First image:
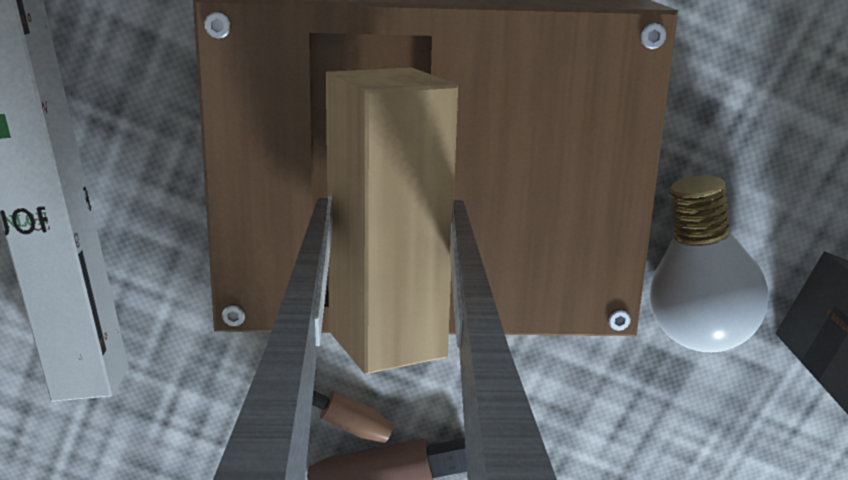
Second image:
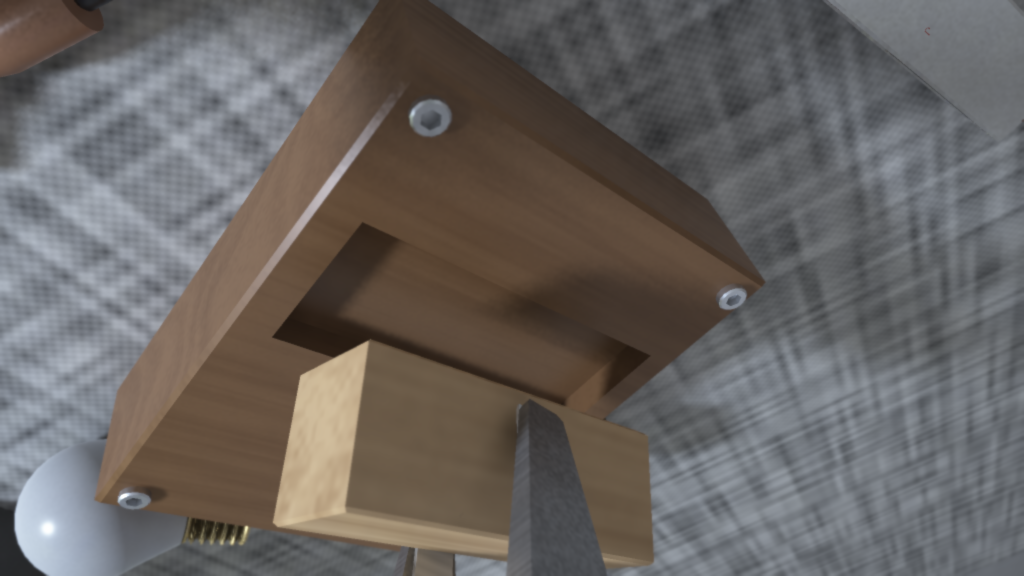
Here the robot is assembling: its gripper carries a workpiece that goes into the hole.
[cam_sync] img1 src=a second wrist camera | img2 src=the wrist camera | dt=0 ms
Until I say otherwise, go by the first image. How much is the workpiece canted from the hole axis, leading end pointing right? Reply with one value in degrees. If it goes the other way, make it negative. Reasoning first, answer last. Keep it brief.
Leading end at (368, 203)
20 mm back along its center line: (405, 231)
If it were straight, that would be at (365, 234)
The difference has a component of 40.0 px right
At about 4.99 px/mm, that's 40.0 / 4.99 = 8.0 mm
Its back end leans asin(8.0 / 20) = 24° that way, so its leading end points left
Answer: -24
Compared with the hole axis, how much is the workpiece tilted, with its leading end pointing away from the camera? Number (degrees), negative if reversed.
3
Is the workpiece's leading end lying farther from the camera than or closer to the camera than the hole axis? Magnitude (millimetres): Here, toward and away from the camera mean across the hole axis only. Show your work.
The first image: leading end at (368, 203), hole at (369, 178)
The second image: leading end at (489, 405), hole at (480, 347)
Let g be the gap along the axis, d the offset away from the first image's camera, and s the offset to the right in the first image
s ≈ 0.1 mm
In the first image it looks 5.3 mm out along the axis: 0.29 g + 0.96 d = 5.3
In the second image it looks 9.6 mm out along the axis: 0.76 g - 0.52 d + 0.39 s = 9.6
Solving: g = 13.6 mm, d = 1.4 mm
Answer: 1.4 mm farther
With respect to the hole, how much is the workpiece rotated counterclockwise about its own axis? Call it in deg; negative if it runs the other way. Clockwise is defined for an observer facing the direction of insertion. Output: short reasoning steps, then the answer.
Across its leading end, its midline runs from (367, 321) to (368, 71)
Matched to the hole, that would run from (367, 321) to (368, 71)
So it's rolled about 0°
Answer: 0
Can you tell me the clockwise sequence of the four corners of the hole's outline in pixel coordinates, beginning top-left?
(308, 32), (432, 35), (423, 308), (314, 307)
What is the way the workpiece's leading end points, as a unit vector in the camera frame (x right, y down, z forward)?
[-0.43, -0.32, 0.84]
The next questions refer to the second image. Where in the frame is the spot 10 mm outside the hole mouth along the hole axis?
(492, 390)
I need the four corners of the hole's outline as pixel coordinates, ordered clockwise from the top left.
(362, 221), (651, 355), (561, 432), (271, 337)
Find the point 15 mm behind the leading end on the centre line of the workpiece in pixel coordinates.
(484, 497)
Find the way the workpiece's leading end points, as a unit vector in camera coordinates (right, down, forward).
[0.04, -0.89, 0.46]
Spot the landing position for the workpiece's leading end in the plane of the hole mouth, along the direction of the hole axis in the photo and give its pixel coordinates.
(474, 345)
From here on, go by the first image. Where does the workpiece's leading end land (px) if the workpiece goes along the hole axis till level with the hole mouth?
(369, 184)
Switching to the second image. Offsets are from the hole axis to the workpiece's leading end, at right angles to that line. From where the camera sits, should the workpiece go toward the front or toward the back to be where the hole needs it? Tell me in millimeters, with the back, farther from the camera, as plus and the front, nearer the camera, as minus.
+1.1 mm
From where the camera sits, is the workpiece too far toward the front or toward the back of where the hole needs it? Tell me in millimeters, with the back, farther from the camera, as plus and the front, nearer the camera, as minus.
-1.1 mm
